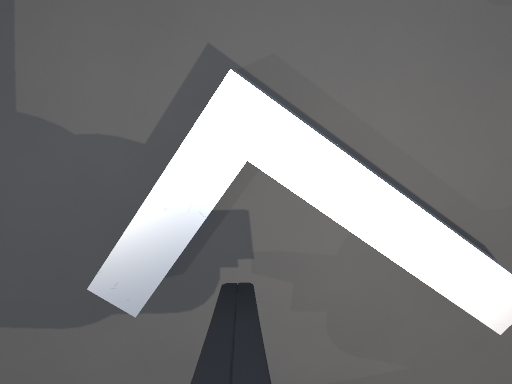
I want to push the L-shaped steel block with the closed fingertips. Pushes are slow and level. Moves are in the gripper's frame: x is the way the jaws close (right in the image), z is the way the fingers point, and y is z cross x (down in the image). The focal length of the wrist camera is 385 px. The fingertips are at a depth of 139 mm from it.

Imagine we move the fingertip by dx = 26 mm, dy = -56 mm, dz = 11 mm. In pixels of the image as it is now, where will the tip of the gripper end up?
(312, 129)

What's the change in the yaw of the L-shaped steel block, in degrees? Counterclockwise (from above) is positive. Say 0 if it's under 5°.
-13
